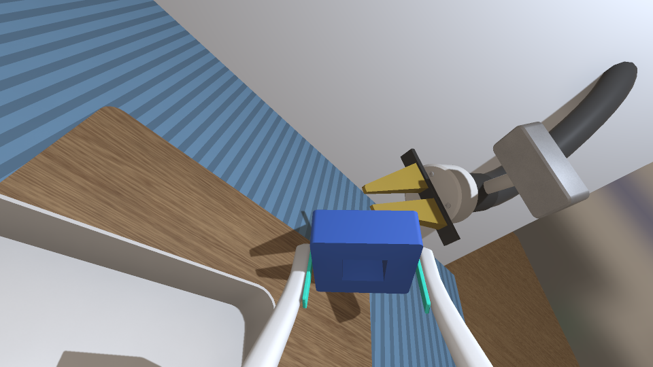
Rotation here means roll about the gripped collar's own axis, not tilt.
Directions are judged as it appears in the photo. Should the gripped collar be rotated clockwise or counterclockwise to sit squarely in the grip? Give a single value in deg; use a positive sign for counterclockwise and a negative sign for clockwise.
0
